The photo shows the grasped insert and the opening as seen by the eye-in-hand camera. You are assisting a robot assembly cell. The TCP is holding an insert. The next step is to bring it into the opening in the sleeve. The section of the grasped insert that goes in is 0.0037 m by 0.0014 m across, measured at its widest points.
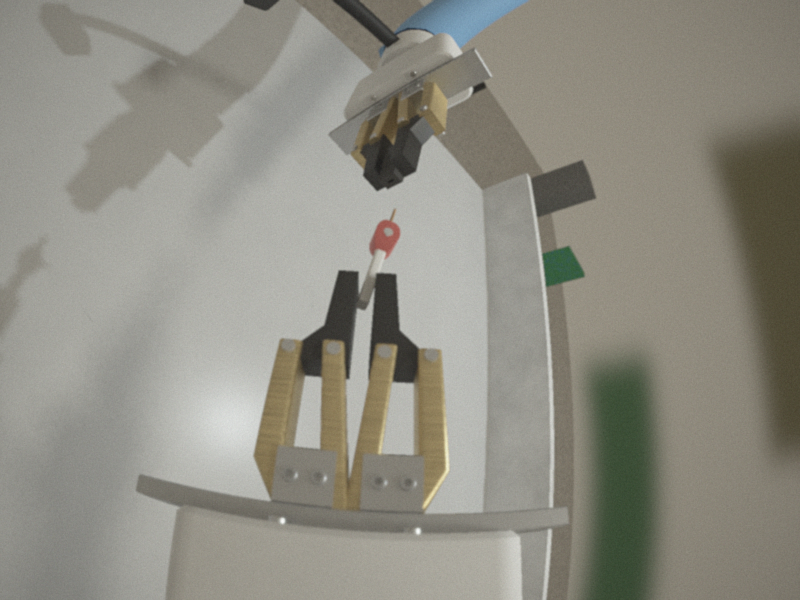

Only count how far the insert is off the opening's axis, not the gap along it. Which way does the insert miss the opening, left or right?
right

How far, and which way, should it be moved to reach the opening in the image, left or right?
4.5 mm left

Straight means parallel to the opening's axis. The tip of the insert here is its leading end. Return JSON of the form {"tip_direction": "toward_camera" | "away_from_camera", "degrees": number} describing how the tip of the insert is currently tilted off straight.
{"tip_direction": "toward_camera", "degrees": 4}

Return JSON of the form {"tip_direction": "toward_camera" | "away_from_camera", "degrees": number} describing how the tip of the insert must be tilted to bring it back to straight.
{"tip_direction": "away_from_camera", "degrees": 4}

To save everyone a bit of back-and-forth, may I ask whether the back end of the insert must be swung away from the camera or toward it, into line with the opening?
Toward

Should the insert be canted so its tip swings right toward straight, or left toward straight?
Left

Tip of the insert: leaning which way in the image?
Right

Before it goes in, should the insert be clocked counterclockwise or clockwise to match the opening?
clockwise

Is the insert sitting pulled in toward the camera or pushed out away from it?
Pulled in toward the camera, 4.7 mm.
